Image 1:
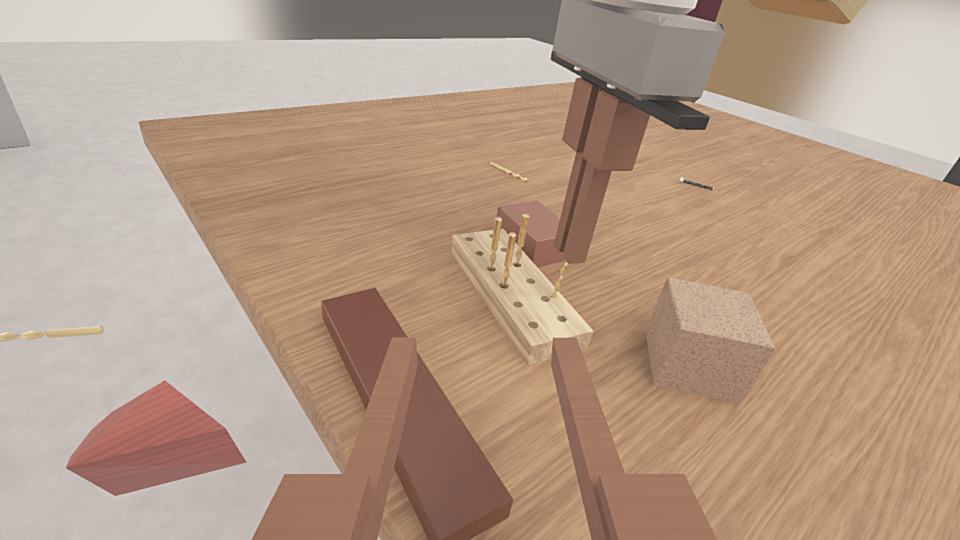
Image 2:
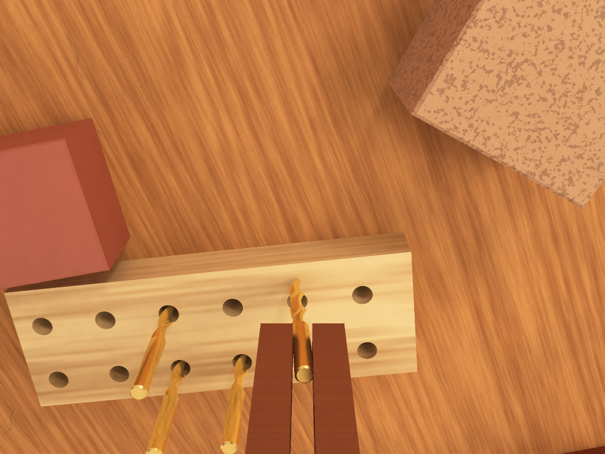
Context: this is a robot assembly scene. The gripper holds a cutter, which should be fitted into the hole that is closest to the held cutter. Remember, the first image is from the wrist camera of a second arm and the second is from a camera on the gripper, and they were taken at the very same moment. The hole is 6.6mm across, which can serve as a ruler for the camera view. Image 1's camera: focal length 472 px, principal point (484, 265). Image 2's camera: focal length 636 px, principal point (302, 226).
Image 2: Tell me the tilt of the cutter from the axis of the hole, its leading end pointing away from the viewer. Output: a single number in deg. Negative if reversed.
4.9
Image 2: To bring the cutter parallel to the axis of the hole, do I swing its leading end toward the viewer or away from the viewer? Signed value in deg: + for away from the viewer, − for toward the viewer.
-4.9
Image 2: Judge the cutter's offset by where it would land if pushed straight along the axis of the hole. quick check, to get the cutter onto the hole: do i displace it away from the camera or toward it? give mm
away from the camera, 6.1 mm
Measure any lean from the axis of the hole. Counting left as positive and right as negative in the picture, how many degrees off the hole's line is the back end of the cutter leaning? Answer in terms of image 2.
-2.5°
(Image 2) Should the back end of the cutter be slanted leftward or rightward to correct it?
It should be slanted leftward.
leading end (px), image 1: (553, 297)
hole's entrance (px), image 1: (545, 299)
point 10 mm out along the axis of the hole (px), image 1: (548, 287)
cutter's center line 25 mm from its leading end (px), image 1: (564, 267)
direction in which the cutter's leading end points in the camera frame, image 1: [-0.21, 0.80, 0.56]
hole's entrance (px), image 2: (297, 301)
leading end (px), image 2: (296, 284)
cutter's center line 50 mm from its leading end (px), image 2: (303, 364)
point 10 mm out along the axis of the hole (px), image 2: (297, 317)
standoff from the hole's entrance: 0.4 mm
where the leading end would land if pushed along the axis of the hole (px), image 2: (296, 284)
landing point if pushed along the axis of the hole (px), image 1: (553, 297)
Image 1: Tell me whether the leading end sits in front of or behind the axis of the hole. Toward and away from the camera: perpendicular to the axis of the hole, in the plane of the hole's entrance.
behind
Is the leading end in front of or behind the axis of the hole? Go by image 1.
behind
